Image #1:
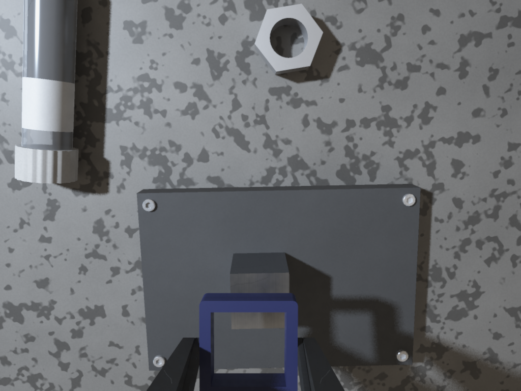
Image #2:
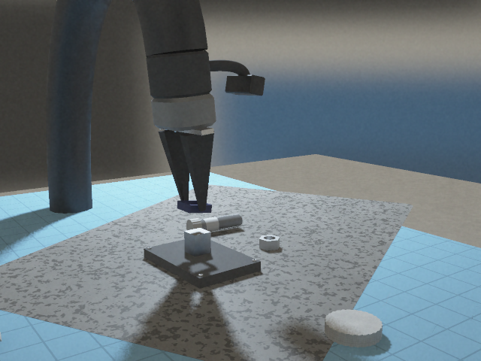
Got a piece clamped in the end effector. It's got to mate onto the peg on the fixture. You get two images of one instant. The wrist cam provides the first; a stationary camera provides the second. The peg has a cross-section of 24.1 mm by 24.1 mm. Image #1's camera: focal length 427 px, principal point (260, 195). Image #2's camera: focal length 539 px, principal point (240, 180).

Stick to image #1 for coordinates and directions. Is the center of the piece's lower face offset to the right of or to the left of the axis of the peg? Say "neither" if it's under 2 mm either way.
left

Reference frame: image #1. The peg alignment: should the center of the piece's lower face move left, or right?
right

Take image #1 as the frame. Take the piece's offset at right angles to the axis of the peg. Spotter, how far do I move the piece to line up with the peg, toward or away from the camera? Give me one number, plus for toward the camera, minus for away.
+2.0 mm

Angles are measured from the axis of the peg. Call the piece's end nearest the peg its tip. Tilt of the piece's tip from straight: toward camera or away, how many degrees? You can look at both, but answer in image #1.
Away, 7.9°

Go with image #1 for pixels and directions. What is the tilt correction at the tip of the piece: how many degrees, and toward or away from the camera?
7.9° toward the camera
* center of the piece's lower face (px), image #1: (249, 338)
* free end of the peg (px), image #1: (260, 301)
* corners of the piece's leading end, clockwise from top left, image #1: (203, 292), (295, 292), (295, 383), (203, 383)
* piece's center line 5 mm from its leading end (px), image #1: (248, 343)
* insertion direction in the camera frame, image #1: [-0.01, -0.17, 0.98]
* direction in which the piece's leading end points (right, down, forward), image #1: [0.00, -0.04, 1.00]
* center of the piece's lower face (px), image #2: (194, 210)
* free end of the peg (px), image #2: (197, 231)
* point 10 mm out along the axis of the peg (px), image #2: (197, 223)
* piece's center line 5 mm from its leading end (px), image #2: (194, 206)
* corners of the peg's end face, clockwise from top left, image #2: (184, 231), (200, 227), (210, 232), (194, 235)
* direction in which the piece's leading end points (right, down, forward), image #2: [-0.10, 0.99, 0.11]
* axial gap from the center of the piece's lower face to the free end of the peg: 26.7 mm
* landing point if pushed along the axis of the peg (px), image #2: (194, 231)
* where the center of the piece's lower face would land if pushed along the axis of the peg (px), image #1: (250, 305)
